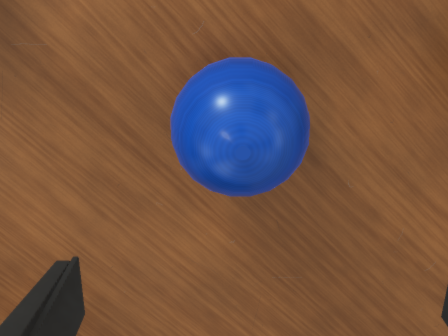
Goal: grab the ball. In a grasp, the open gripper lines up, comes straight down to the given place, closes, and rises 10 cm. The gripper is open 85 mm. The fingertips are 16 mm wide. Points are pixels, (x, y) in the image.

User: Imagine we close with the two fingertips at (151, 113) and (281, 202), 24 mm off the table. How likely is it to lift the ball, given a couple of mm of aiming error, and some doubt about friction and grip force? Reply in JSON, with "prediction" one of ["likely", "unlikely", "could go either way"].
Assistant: {"prediction": "could go either way"}
